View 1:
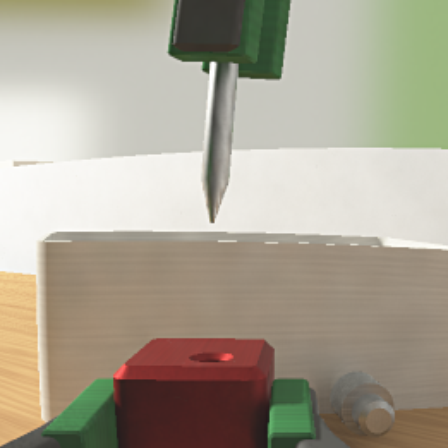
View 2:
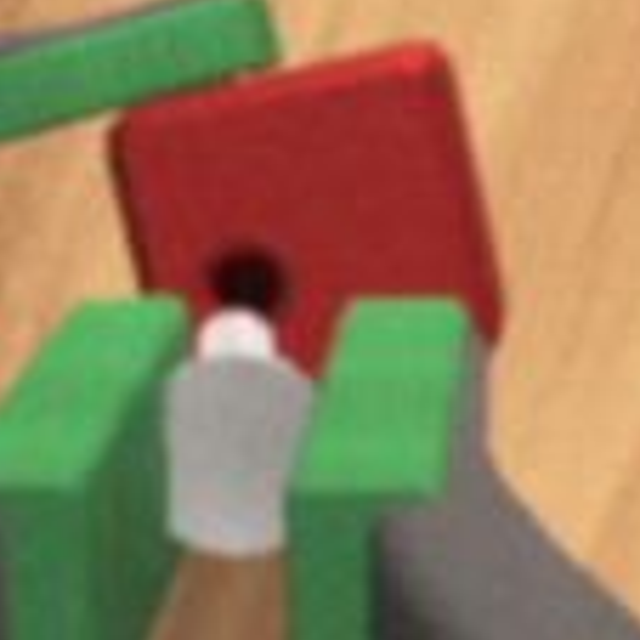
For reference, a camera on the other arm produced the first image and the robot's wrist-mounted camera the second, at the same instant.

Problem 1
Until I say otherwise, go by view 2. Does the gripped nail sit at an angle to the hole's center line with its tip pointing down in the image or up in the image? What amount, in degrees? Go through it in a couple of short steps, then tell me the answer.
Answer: Tip at (235, 330)
30 mm back along its center line: (235, 410)
If it were straight, that would be at (172, 398)
The difference has a component of 12.8 px down in the image
At about 14.45 px/mm, that's 12.8 / 14.45 = 0.9 mm
Its tail end leans asin(0.9 / 30) = 2° that way, so its tip points up in the image
=> up, 2 deg

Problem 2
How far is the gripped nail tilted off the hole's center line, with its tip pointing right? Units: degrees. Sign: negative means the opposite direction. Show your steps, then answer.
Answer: Tip at (235, 330)
30 mm back along its center line: (235, 410)
If it were straight, that would be at (172, 398)
The difference has a component of 61.9 px right
At about 14.47 px/mm, that's 61.9 / 14.47 = 4.3 mm
Its tail end leans asin(4.3 / 30) = 8° that way, so its tip points left
=> -8

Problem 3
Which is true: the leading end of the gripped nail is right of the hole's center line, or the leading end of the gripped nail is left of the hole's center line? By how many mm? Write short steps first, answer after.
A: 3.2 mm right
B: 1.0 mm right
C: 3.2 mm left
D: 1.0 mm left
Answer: Tip at (235, 330), hole at (243, 290)
Gap along the axis ≈ 27.2 mm
Pushed straight in, it lands at (277, 284)
Its miss has a component of 33.6 px right
Scale that way ≈ 10.65 px/mm
Offset = 33.6 / 10.65 = 3.2 mm
=> A

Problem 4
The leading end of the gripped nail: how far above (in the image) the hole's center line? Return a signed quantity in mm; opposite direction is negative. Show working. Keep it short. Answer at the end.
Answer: Tip at (235, 330), hole at (243, 290)
Gap along the axis ≈ 27.2 mm
Pushed straight in, it lands at (277, 284)
Its miss has a component of 5.6 px up in the image
Scale that way ≈ 10.67 px/mm
Offset = 5.6 / 10.67 = 0.5 mm
=> 0.5
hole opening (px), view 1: (211, 357)
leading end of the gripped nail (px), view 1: (211, 222)
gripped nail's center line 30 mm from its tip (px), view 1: (222, 82)
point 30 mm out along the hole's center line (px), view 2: (191, 341)
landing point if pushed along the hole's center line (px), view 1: (214, 354)
